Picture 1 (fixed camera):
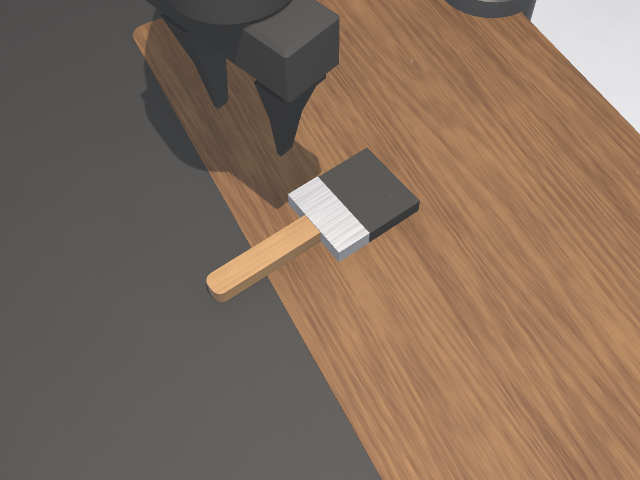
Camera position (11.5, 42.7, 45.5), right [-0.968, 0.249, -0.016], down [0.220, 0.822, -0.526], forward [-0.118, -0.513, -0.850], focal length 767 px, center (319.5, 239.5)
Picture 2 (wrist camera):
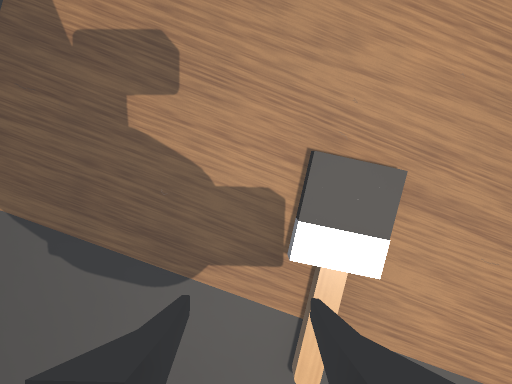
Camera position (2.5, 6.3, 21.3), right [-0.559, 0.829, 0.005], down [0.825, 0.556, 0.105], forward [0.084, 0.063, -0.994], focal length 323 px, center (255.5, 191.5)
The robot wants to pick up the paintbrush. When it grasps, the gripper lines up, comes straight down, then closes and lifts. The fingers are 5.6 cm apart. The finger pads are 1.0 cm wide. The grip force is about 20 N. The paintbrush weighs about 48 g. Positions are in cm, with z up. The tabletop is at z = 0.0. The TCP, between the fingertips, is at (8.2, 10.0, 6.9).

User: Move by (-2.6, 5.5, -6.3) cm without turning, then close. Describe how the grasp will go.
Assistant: It's held firmly, and lifts cleanly.

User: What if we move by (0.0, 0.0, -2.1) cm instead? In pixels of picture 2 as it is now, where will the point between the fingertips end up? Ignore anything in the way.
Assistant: (250, 287)

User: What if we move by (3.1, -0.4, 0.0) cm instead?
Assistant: (205, 353)

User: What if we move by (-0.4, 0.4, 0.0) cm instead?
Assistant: (261, 302)

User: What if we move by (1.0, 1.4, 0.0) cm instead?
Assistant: (263, 338)
